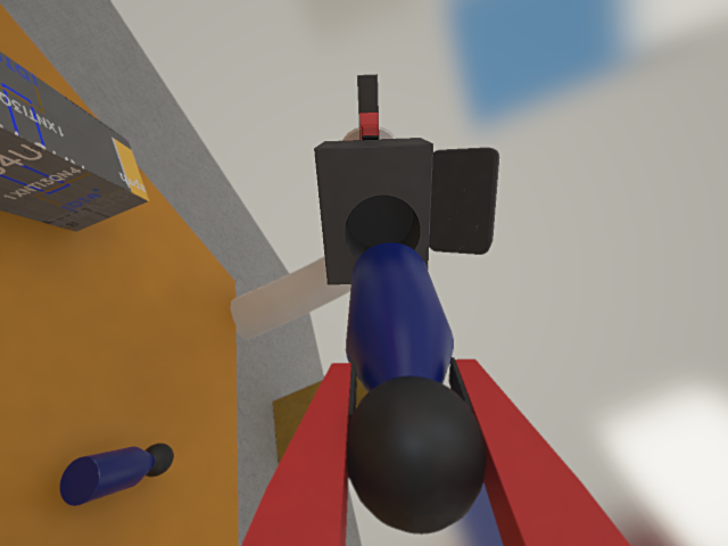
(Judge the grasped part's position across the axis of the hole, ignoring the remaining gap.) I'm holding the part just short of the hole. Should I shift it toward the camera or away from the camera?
I should shift it toward the camera.
